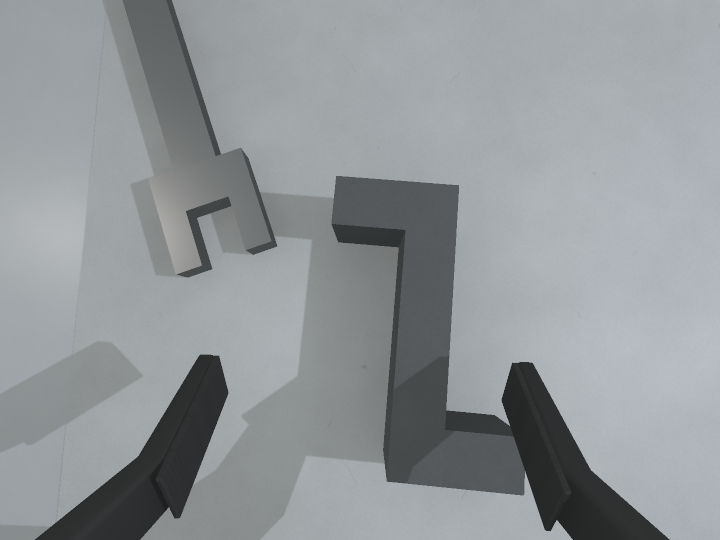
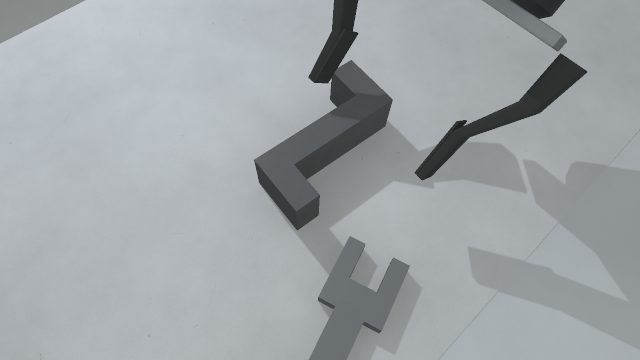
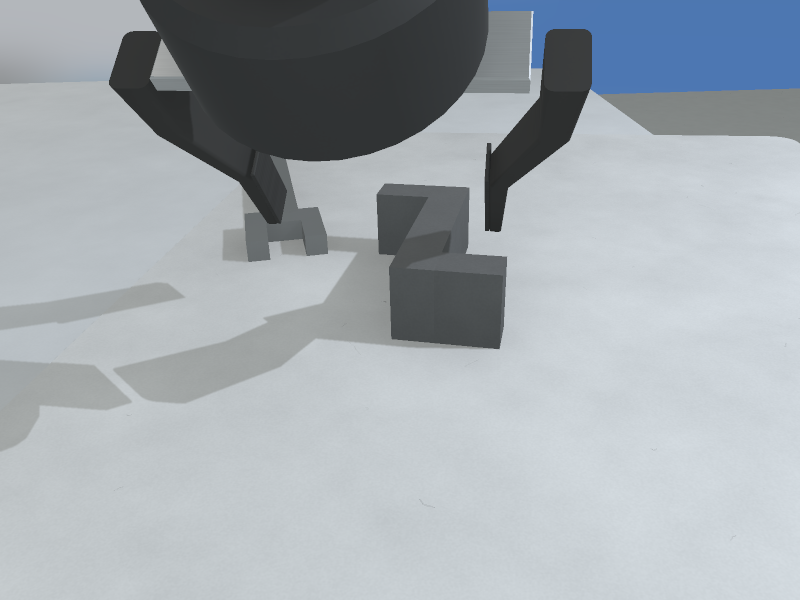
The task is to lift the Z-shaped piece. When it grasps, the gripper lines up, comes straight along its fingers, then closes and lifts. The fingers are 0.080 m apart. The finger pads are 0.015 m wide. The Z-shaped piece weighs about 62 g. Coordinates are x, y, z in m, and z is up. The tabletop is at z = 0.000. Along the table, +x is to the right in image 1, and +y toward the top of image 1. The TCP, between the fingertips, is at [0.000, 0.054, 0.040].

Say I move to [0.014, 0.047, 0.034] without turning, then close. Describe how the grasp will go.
It's held firmly, and lifts cleanly.

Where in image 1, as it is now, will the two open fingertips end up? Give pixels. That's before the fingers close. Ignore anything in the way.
[277, 395] and [548, 402]

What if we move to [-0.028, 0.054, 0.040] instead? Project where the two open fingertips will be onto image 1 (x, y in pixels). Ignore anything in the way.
[129, 374] and [407, 381]

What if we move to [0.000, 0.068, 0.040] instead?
[226, 324] and [503, 330]

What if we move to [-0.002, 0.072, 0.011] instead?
[250, 312] and [472, 317]

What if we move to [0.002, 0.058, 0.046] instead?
[223, 360] and [520, 367]
